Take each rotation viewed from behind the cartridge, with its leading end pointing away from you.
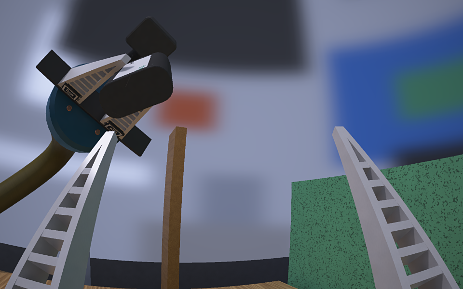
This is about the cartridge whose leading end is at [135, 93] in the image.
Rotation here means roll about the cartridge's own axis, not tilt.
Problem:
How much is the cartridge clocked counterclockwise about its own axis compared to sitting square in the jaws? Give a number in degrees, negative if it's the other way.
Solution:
24

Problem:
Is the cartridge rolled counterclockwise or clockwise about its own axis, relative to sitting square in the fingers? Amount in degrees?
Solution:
24° counterclockwise
